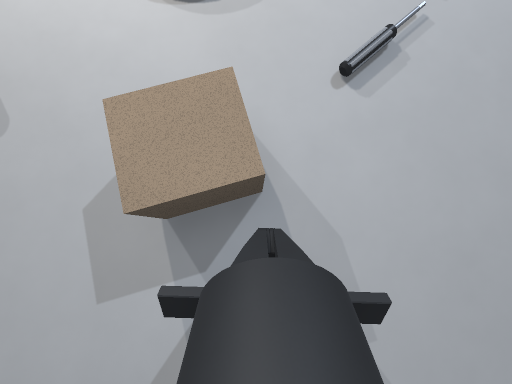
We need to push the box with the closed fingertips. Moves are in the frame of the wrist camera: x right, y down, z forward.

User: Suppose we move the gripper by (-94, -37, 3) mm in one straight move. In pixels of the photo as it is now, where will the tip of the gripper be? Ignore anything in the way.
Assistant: (139, 182)

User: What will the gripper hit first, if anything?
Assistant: The box

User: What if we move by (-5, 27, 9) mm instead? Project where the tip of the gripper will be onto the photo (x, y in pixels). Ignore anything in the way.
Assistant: (261, 266)

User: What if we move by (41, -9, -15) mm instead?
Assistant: (333, 224)
